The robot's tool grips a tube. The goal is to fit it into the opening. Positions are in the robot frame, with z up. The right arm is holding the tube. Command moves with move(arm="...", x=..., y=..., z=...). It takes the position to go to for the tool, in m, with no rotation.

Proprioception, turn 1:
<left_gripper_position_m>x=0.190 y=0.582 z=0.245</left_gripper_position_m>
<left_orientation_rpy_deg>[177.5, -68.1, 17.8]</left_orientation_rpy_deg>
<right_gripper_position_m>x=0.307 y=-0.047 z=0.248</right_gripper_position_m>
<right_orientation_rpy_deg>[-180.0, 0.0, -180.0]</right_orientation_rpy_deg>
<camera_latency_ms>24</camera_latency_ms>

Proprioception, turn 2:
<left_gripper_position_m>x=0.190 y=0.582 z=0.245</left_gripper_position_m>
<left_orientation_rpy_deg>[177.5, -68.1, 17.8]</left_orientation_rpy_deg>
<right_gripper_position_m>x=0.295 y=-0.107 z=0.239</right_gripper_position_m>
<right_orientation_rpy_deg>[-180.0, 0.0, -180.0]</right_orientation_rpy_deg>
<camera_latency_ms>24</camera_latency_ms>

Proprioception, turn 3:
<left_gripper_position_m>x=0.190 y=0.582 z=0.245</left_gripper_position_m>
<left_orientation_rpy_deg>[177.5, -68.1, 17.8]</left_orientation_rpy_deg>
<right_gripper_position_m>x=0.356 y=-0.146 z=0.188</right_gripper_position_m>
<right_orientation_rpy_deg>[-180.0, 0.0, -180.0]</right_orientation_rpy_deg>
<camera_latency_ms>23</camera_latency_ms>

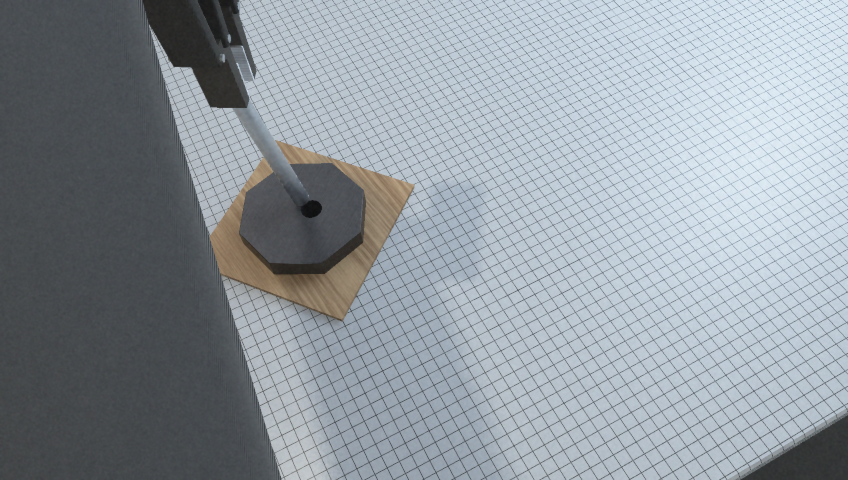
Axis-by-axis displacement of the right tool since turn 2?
x=0.061 y=-0.039 z=-0.051
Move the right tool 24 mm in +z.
move(arm="right", x=0.356, y=-0.146, z=0.212)
